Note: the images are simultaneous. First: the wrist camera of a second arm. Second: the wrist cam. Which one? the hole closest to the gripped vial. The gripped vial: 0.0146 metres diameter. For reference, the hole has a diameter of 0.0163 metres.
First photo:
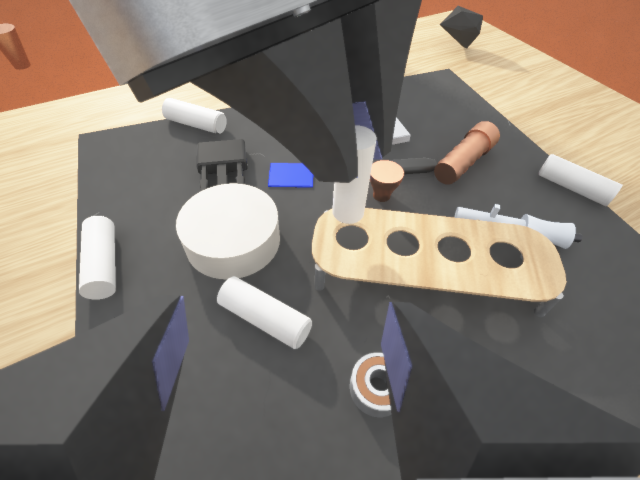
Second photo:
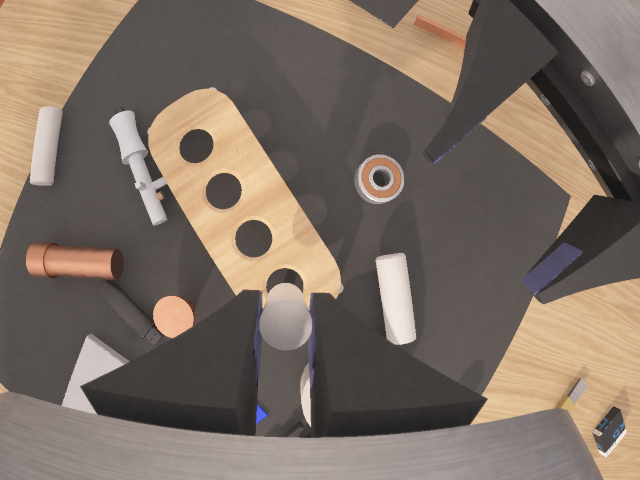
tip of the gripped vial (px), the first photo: x=348, y=213
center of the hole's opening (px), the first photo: x=352, y=235
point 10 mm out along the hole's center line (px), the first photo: x=354, y=222
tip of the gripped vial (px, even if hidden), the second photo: x=285, y=301
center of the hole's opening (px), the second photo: x=284, y=287
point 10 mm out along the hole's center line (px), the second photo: x=284, y=290
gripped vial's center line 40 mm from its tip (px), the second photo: x=285, y=323
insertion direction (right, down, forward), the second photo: [-0.09, 0.01, 1.00]
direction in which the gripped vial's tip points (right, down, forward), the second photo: [-0.10, 0.01, 1.00]
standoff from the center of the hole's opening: 0.014 m
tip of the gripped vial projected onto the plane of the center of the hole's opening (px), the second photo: x=285, y=295
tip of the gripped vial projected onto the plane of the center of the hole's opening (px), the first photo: x=345, y=232
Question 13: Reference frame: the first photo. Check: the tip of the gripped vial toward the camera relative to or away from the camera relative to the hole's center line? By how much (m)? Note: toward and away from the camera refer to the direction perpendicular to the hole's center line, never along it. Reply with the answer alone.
away, 0.002 m
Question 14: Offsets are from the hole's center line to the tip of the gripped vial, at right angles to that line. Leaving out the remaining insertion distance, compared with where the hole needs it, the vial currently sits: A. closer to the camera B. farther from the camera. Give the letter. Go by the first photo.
B
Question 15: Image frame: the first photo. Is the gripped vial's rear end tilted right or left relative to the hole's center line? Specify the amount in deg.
0°
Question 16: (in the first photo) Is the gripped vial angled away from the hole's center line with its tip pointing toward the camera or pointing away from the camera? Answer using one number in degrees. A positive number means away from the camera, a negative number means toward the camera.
1
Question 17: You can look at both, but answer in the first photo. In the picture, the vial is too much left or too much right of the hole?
Too much left
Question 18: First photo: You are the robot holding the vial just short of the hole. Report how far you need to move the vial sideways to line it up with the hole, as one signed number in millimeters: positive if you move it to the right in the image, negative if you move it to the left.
+3 mm
